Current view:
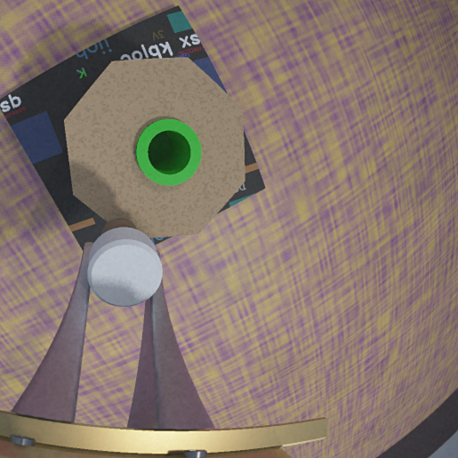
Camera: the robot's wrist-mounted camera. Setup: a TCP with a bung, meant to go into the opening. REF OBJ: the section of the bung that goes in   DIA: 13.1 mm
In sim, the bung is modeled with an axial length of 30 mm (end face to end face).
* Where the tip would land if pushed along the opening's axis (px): [119, 235]
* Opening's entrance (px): [169, 152]
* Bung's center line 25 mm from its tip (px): [124, 268]
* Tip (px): [119, 235]

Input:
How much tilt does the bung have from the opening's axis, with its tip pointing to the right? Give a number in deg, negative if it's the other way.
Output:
0.0

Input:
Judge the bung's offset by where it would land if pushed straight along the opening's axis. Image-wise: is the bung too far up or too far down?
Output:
Too far down

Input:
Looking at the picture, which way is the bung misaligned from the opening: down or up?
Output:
Down
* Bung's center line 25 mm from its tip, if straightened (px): [124, 268]
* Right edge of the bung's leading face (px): [137, 236]
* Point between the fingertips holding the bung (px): [121, 248]
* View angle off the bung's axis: 19.6°
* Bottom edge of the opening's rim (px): [168, 174]
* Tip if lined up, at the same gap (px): [169, 152]
